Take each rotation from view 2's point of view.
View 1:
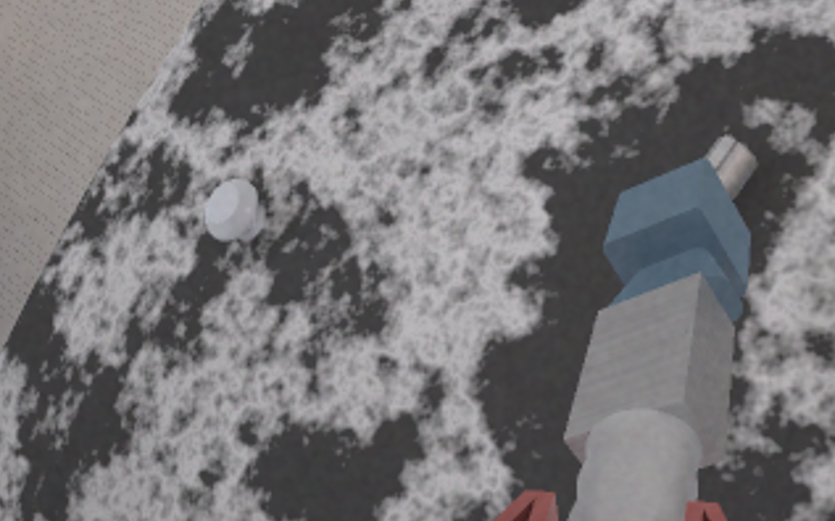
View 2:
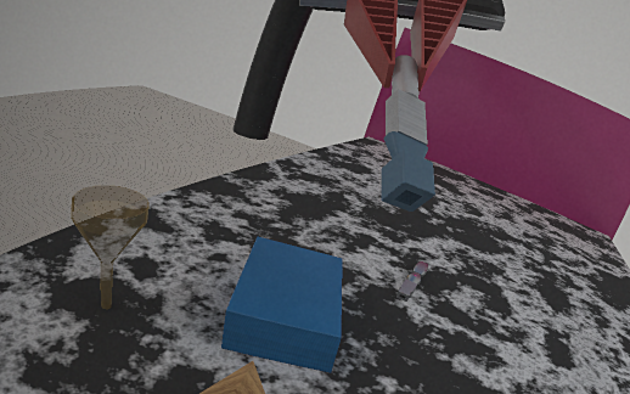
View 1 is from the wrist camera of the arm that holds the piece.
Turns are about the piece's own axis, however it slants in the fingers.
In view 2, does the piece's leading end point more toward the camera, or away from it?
Toward

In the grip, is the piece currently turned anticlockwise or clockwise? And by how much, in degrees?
Clockwise, 27°
